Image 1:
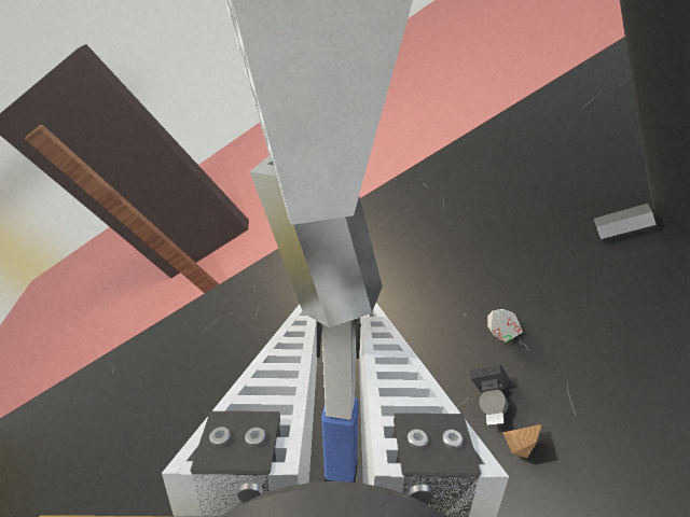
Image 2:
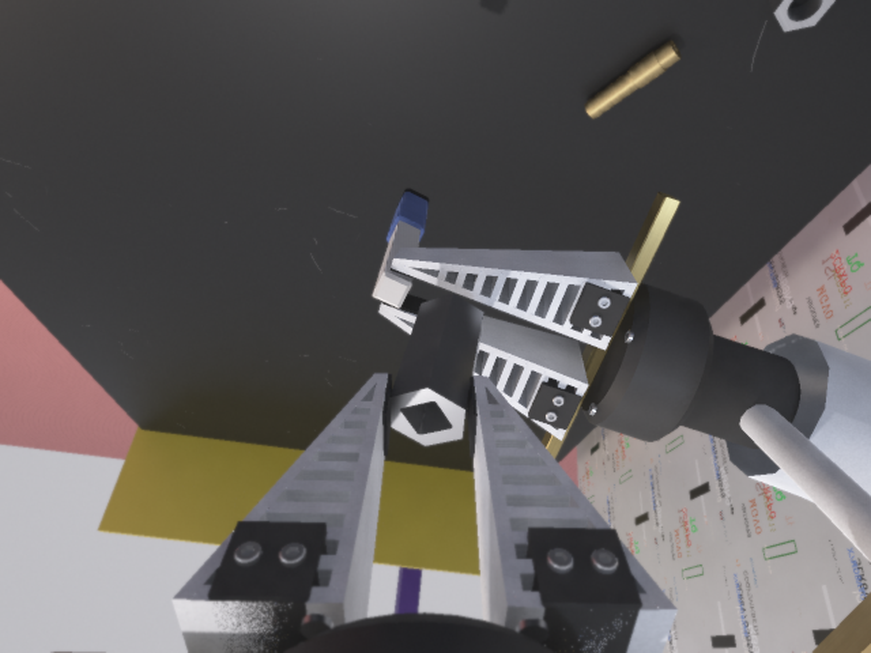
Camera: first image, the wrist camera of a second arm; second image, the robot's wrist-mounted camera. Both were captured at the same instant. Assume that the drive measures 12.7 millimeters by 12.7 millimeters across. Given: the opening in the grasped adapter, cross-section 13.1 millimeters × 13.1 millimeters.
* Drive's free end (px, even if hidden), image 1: (339, 291)
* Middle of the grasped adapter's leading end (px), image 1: (343, 300)
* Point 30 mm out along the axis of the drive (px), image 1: (338, 225)
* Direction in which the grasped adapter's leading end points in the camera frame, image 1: [0.25, 0.84, 0.49]
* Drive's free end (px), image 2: (391, 291)
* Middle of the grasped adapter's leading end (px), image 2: (451, 321)
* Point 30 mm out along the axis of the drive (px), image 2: (383, 324)
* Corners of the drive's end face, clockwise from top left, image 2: (385, 275), (408, 286), (398, 307), (374, 296)
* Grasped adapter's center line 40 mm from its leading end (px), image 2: (432, 396)
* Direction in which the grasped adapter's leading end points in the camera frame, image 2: [0.18, -0.62, 0.76]
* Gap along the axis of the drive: 16 mm
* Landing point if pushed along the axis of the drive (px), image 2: (451, 303)
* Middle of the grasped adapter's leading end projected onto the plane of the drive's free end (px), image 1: (343, 336)
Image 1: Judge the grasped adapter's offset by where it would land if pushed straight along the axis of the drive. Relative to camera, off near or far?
Near
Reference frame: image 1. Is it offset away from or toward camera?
Toward
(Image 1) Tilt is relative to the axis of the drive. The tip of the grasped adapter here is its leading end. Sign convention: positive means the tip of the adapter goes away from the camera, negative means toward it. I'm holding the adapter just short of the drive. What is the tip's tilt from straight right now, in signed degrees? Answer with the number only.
-5
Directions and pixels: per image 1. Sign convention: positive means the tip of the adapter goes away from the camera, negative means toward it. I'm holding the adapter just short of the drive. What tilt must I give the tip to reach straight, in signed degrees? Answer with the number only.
5
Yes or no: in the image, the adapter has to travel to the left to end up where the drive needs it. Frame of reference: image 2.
Yes
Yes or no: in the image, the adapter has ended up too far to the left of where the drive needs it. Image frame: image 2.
No
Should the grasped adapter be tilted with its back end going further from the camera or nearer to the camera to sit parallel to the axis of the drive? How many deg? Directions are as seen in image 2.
Nearer, 13°
